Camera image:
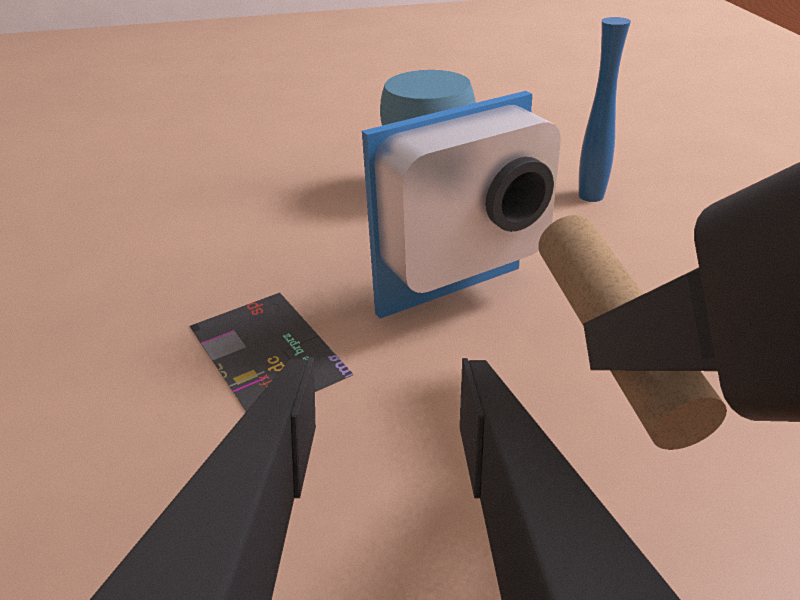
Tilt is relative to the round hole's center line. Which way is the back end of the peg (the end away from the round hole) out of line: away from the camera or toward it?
Toward it
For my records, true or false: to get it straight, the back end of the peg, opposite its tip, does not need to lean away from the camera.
False
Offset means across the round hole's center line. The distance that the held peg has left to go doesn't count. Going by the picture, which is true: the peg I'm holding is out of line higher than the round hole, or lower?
lower
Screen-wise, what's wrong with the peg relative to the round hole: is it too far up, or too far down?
It's too far down on the screen.
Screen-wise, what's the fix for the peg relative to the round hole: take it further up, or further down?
Take it further up on the screen.
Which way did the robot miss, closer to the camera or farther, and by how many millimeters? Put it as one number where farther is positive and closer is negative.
-2.5 mm
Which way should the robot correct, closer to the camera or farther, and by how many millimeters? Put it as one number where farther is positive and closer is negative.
+2.5 mm
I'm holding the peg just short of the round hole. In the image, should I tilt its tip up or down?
Down
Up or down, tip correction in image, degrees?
Down 15°
